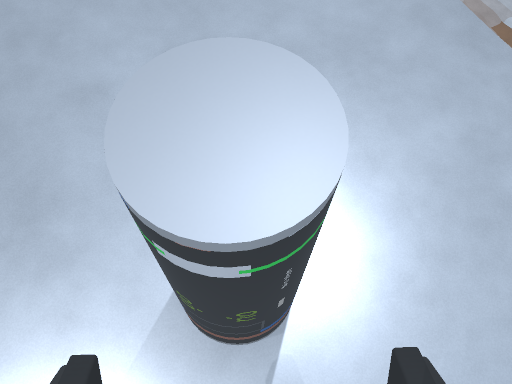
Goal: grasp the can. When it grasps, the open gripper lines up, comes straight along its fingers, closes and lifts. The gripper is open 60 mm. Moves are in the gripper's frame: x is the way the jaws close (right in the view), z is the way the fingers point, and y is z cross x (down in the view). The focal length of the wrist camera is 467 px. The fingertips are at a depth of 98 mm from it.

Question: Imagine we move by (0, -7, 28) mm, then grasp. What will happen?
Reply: It slips out as the fingers close.

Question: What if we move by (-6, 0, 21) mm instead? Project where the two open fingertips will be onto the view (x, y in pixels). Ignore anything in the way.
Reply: (100, 314) and (339, 309)

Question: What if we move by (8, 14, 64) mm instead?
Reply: (182, 265) and (354, 262)

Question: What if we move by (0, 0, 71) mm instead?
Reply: (157, 222) and (329, 219)

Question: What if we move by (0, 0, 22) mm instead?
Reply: (126, 311) and (362, 306)

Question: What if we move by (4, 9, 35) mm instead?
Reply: (154, 308) and (363, 304)

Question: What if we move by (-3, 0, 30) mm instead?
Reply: (120, 294) and (344, 289)

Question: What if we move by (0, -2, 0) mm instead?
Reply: (101, 372) and (389, 365)
